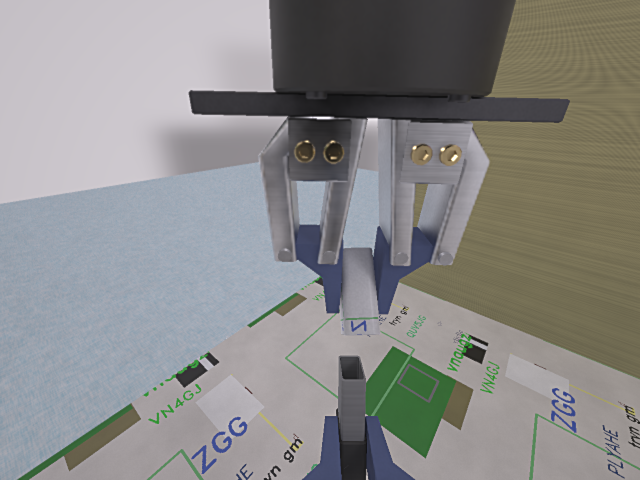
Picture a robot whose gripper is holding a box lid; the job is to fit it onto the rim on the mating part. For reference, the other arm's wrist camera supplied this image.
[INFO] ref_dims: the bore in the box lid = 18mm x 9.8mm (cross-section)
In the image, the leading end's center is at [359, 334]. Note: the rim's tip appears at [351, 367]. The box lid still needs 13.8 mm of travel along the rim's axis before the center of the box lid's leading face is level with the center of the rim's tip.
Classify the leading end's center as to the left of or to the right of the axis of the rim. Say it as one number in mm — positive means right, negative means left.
+3.0
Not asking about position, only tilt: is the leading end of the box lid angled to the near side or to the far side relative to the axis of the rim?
Near side
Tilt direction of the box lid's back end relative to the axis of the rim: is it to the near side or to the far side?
Far side
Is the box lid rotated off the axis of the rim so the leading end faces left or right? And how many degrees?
Right, 5°
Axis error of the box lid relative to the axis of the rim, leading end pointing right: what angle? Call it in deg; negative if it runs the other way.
+5
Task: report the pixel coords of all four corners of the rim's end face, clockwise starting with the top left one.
[338, 355], [359, 355], [366, 381], [341, 381]
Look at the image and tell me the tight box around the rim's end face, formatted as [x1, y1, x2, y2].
[338, 355, 366, 381]
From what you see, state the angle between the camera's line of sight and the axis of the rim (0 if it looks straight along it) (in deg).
58°
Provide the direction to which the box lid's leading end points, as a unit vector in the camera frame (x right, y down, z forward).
[0.04, 0.95, -0.31]
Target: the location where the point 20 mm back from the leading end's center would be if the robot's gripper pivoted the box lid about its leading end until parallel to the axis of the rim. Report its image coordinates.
[360, 285]
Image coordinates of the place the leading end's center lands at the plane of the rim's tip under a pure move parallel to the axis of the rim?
[358, 367]
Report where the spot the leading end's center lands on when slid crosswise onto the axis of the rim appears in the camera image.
[351, 334]
